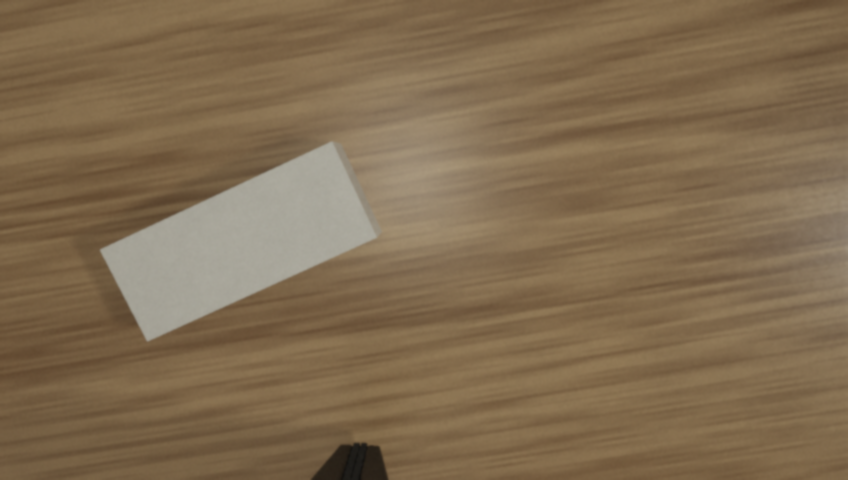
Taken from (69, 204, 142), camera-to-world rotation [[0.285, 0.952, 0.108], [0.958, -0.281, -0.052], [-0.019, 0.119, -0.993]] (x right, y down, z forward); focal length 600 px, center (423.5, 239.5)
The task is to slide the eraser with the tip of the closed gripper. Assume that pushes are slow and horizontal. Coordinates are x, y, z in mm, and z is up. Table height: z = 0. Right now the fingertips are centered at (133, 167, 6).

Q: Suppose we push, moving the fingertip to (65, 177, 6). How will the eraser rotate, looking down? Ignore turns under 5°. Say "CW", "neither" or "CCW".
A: CCW
